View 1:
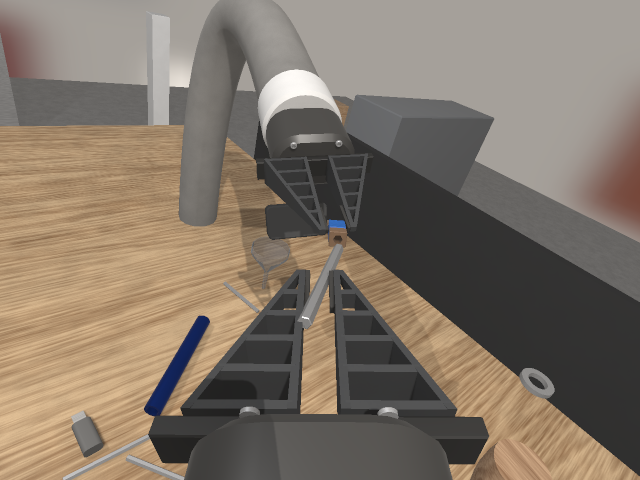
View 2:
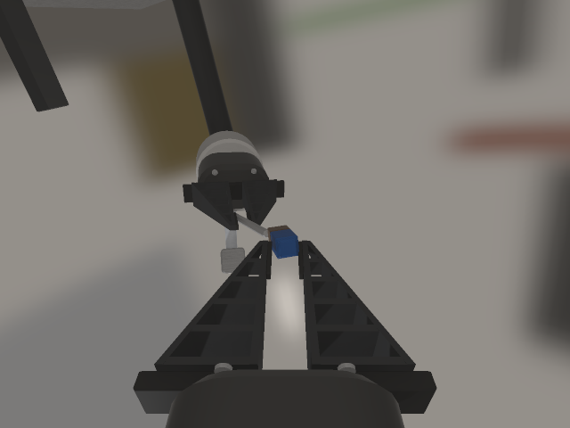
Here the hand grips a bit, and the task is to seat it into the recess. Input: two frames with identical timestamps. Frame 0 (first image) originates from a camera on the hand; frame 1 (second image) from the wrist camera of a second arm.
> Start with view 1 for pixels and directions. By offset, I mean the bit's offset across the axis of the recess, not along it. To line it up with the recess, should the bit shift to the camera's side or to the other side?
the other side

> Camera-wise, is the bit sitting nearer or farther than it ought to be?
nearer

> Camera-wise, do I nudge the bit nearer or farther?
farther

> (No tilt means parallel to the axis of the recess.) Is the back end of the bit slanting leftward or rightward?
It slants leftward.

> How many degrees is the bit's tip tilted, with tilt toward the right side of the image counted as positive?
12°

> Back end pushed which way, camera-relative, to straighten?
Away from the camera.

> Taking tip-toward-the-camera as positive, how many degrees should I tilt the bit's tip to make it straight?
3 degrees

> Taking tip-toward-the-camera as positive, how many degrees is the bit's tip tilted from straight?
-3 degrees
